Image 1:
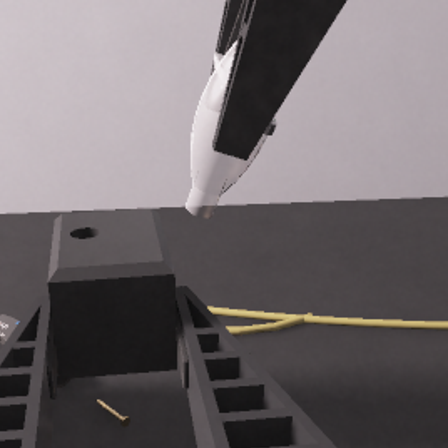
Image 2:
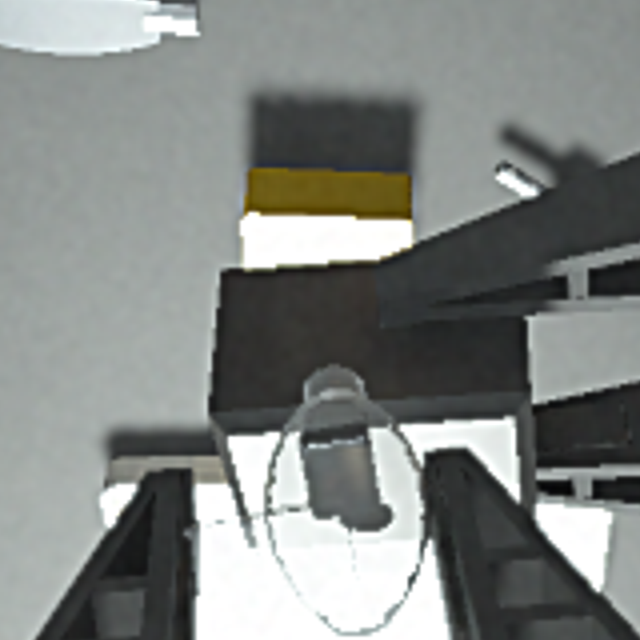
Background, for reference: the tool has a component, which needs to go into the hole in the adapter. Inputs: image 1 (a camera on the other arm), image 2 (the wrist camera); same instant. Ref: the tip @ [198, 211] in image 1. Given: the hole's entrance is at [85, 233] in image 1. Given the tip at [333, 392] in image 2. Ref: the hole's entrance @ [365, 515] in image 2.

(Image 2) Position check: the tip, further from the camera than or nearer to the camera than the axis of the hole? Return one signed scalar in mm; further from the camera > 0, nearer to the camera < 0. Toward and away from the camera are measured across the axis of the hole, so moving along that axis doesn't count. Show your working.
Image 2: tip at [333, 392], hole at [365, 515]
Image 1: tip at [198, 211], hole at [85, 233]
Let g be the gap along the axis, d the offset away from image 2's camera, and s the offset to the right in image 2
s ≈ -4.0 mm
In image 2 it looks -13.5 mm out along the axis: 0.79 g + 0.61 d + 0.01 s = -13.5
In image 1 it looks 26.7 mm across the axis (right is positive): -0.99 d - 0.17 s = 26.7
Solving: g = 3.3 mm, d = -26.3 mm
Final answer: -26.3
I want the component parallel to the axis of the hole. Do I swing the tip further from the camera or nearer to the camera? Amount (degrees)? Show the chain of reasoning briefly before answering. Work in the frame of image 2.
If it were straight, the component would be seen about 48° from end-on
It's seen about 29° from end-on
Its tail end leans 48 - 29 = 19° nearer to the camera, so its tip points further from the camera
Final answer: Nearer, 19 deg
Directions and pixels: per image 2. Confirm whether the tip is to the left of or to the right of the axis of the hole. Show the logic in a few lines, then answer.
Tip at [333, 392], hole at [365, 515]
Gap along the axis ≈ 3.3 mm
Pushed straight in, it lands at [334, 369]
Its miss has a component of 34.5 px to the left
Scale that way ≈ 8.53 px/mm
Offset = 34.5 / 8.53 = 4.0 mm
Final answer: Left
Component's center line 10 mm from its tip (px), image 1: [213, 172]
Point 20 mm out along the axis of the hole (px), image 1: [77, 146]
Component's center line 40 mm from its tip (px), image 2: [357, 604]
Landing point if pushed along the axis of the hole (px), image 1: [198, 225]
